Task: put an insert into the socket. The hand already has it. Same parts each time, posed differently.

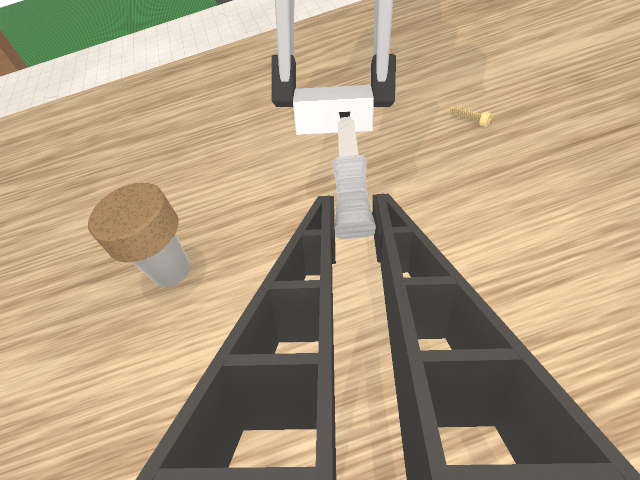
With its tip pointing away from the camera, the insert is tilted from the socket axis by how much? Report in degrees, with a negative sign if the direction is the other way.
0.0

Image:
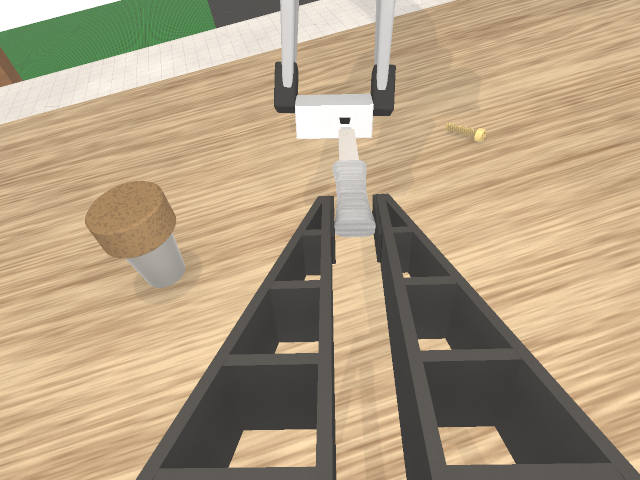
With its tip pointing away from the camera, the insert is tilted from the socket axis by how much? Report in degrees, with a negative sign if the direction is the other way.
0.0

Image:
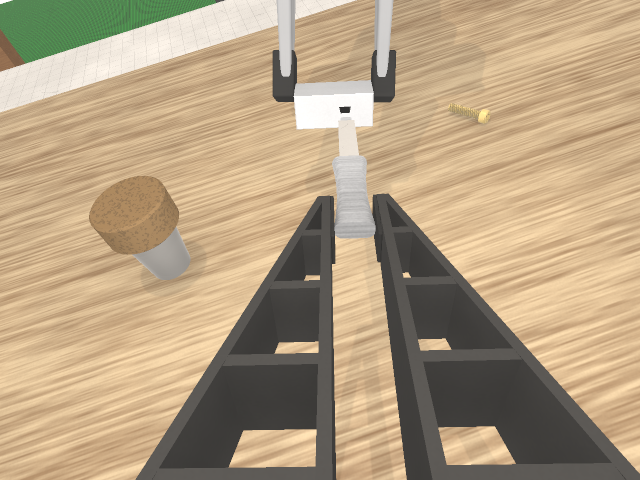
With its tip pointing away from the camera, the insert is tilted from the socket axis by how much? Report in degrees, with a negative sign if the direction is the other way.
0.0

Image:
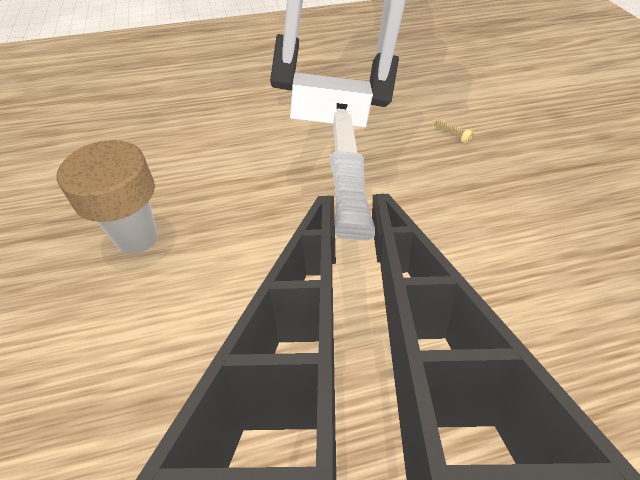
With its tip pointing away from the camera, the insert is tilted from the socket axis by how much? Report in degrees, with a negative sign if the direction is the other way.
-3.3

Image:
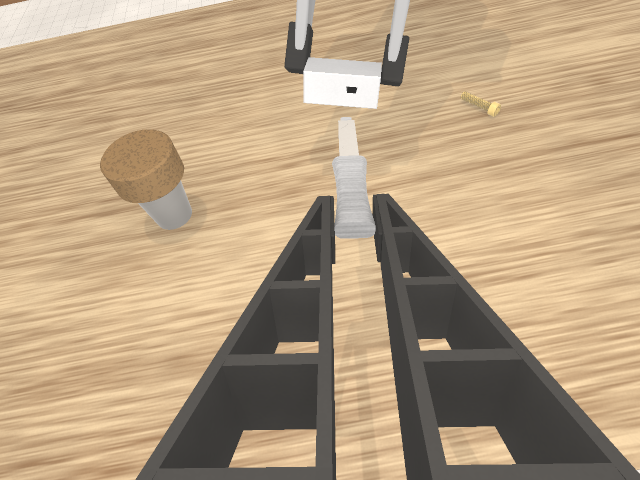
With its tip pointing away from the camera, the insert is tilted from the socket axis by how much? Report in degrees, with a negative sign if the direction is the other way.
5.6

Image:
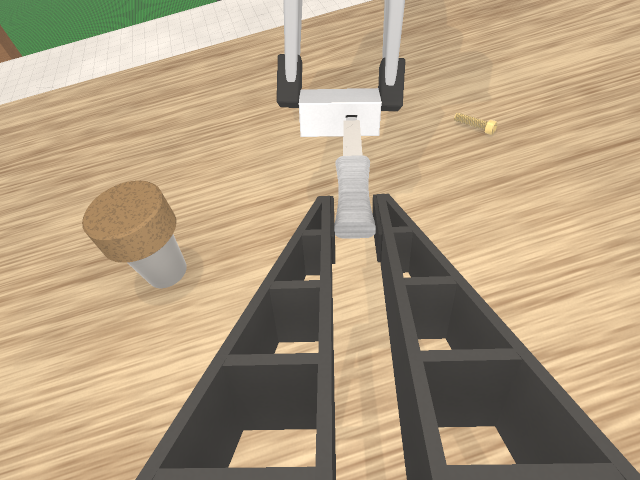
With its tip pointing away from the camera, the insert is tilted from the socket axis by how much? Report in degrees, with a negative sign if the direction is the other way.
0.2

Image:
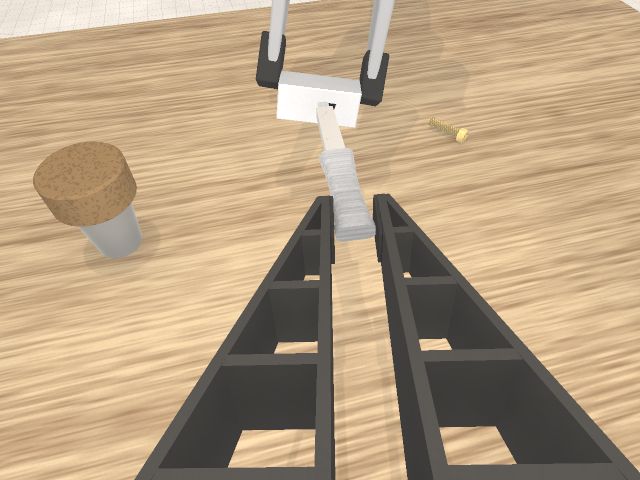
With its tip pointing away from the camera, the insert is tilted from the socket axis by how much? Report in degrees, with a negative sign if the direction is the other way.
-5.6

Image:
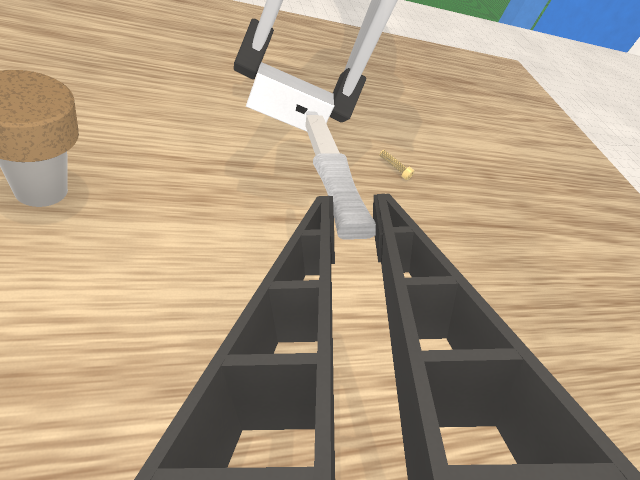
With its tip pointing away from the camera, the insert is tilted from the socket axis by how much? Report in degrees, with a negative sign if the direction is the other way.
-4.1
